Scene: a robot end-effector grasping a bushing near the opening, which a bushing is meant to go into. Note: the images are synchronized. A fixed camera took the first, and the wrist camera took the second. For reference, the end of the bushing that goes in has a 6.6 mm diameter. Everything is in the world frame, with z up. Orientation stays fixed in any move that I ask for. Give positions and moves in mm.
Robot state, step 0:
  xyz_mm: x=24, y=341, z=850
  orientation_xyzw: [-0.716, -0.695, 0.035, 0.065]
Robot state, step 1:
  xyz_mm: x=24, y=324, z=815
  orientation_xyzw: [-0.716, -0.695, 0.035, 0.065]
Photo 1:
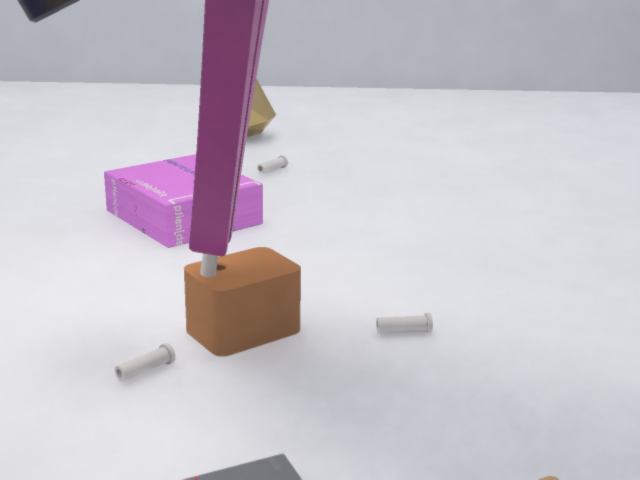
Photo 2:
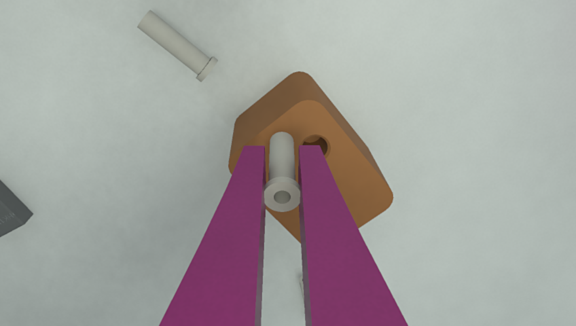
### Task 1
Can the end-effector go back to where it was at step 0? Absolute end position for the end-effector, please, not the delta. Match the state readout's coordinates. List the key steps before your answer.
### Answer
Now at x=24, y=324, z=815
Move by x=0, y=17, z=35
x: 24 + 0 = 24
y: 324 + 17 = 341
z: 815 + 35 = 850
Final answer: x=24, y=341, z=850
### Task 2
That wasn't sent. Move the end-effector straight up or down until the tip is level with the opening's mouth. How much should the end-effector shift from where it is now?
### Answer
x=0, y=0, z=-1
